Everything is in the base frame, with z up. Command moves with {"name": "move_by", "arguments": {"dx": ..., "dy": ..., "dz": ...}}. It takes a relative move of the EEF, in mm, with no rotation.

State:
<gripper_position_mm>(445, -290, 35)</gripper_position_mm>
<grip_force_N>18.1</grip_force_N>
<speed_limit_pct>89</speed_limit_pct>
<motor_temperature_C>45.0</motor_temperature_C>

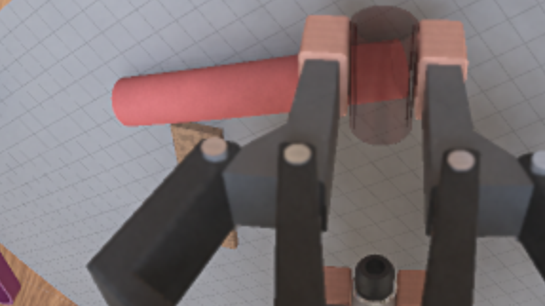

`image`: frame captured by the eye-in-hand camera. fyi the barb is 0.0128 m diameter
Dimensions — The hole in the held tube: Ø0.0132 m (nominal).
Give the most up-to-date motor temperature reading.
45.0 C
